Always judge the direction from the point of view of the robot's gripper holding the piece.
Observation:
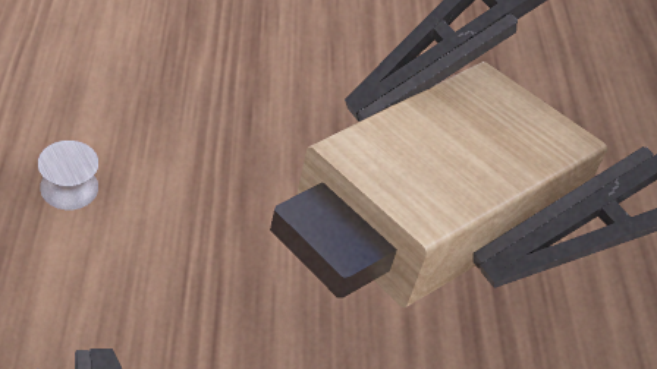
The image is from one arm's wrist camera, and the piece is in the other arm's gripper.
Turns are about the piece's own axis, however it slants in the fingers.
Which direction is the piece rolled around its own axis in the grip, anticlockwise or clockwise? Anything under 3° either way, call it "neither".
Clockwise

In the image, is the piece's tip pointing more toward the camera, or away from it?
Toward

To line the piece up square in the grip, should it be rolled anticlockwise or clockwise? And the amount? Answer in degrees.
12° anticlockwise
